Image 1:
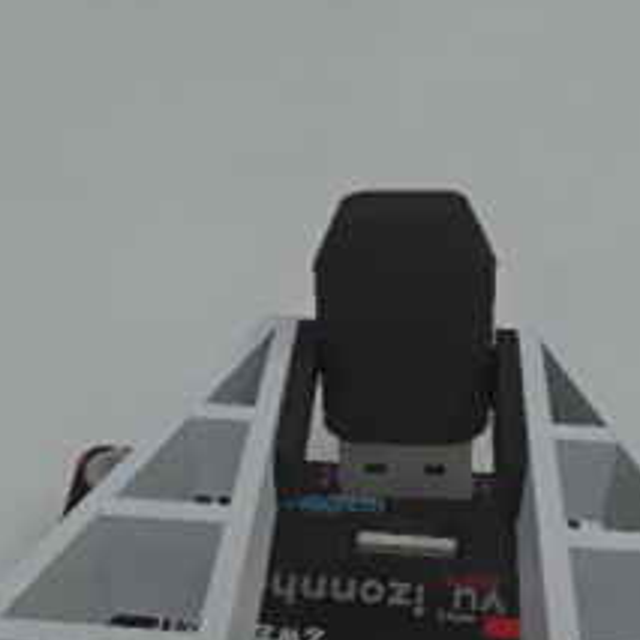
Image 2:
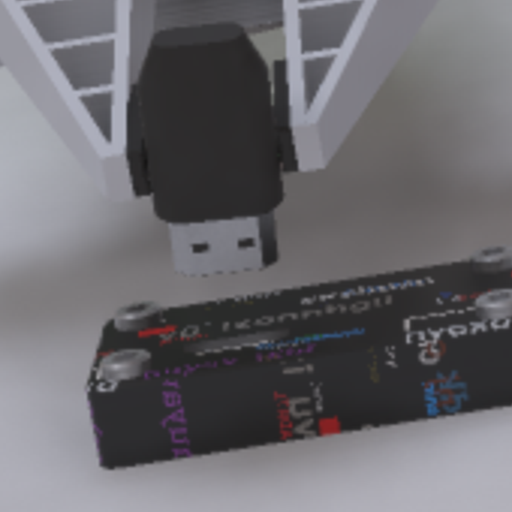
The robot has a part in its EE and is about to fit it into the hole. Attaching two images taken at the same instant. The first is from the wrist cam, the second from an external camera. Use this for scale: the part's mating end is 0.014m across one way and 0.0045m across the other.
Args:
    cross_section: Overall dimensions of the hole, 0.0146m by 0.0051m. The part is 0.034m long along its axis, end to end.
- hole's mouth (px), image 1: (407, 536)
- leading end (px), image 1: (406, 485)
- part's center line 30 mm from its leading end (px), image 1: (403, 245)
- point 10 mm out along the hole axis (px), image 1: (411, 485)
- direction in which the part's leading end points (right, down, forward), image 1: [0.07, 0.79, 0.61]
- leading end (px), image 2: (227, 265)
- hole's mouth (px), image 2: (236, 342)
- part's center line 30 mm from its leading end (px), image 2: (201, 64)
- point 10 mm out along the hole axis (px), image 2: (223, 271)
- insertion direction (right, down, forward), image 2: [0.16, 0.97, 0.17]
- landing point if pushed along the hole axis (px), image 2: (240, 340)
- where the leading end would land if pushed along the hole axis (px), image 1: (402, 539)
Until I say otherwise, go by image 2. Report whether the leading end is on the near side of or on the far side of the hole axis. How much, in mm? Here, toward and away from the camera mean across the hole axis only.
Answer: far side, 0.5 mm
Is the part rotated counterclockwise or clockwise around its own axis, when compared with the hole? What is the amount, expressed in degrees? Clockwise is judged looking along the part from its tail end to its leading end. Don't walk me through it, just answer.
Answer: counterclockwise, 0.4 deg
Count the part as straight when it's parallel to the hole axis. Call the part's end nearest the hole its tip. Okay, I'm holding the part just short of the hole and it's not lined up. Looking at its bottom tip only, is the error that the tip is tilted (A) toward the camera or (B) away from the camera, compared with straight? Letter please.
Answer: B
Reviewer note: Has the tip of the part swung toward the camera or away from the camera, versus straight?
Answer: The tip has swung 12.8° away from the camera.
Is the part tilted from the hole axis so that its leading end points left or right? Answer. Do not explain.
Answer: left
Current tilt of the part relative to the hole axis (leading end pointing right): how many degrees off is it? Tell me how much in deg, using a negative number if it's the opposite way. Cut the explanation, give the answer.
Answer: -2.3
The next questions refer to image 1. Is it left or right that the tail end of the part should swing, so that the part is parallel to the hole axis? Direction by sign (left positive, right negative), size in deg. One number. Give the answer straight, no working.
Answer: -3.6
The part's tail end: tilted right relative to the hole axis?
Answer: no
